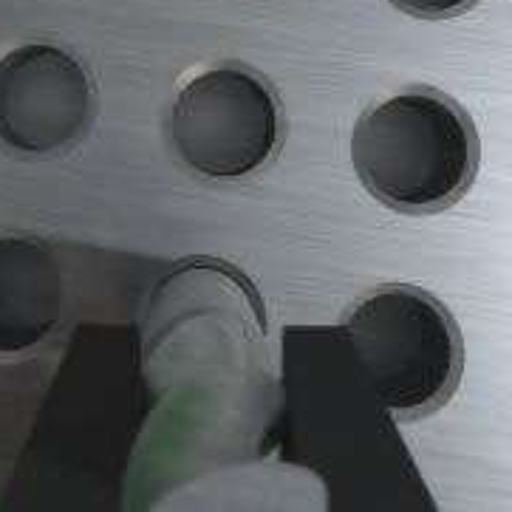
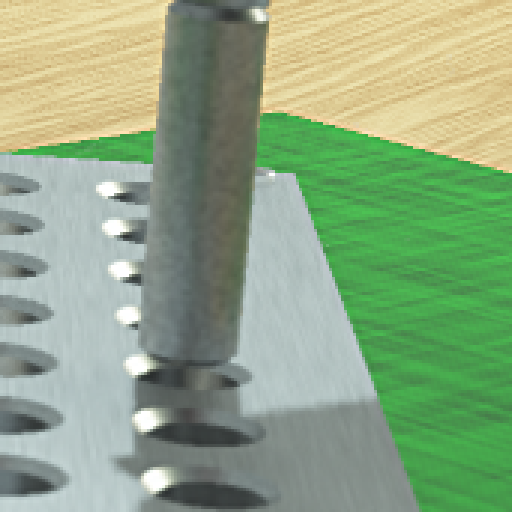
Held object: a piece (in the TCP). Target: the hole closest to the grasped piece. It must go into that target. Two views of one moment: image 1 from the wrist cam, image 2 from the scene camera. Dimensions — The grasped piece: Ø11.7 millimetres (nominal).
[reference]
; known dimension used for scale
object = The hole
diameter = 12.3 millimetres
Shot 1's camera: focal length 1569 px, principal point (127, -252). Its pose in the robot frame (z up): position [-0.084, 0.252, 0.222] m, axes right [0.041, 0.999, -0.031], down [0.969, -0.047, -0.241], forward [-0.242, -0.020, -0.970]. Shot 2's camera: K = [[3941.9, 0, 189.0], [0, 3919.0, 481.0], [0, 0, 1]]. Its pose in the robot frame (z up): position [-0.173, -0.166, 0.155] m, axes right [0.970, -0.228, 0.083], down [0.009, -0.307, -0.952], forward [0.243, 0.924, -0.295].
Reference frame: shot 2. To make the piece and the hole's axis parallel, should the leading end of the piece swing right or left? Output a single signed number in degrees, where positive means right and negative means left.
0
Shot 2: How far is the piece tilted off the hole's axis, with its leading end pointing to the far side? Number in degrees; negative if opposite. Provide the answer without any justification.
0
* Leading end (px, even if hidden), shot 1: (201, 322)
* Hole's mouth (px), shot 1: (201, 323)
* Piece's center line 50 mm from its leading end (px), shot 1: (210, 396)
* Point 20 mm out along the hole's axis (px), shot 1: (203, 346)
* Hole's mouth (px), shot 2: (187, 371)
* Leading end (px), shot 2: (186, 356)
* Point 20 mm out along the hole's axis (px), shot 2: (202, 202)
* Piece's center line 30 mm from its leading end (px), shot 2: (210, 100)
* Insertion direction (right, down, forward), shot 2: [-0.08, 0.95, 0.30]
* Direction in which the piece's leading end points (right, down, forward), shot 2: [-0.09, 0.95, 0.29]
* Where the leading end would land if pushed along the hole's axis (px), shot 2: (185, 371)
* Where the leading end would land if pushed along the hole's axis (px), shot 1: (200, 320)
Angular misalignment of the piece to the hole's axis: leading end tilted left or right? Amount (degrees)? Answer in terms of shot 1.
0°
